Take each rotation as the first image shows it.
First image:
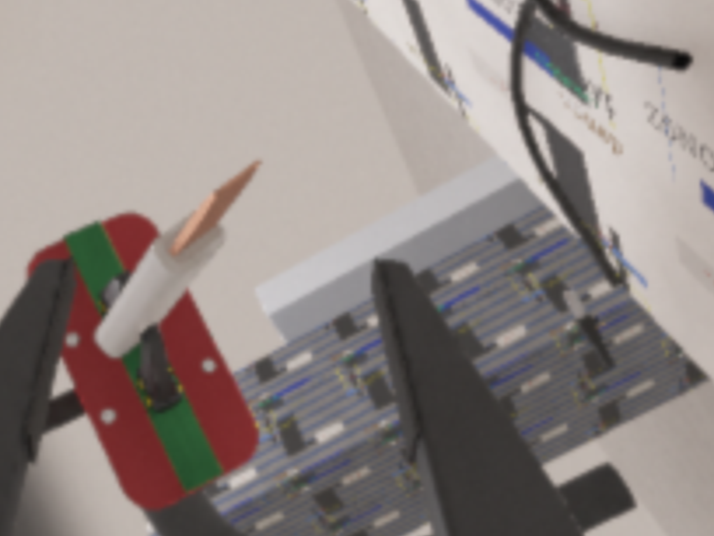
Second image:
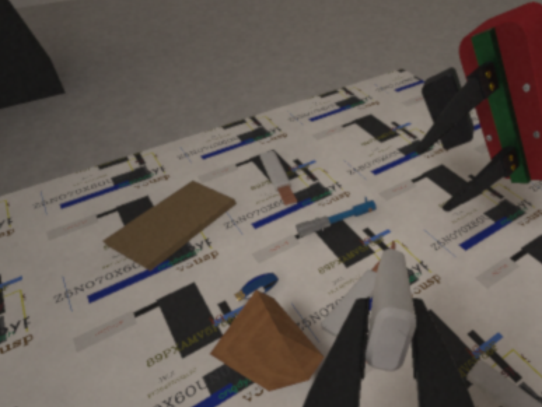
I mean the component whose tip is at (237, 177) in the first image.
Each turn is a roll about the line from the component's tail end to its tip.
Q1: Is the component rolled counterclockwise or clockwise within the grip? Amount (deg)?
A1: Counterclockwise, 15.1°
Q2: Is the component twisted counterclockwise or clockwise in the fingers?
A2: Counterclockwise
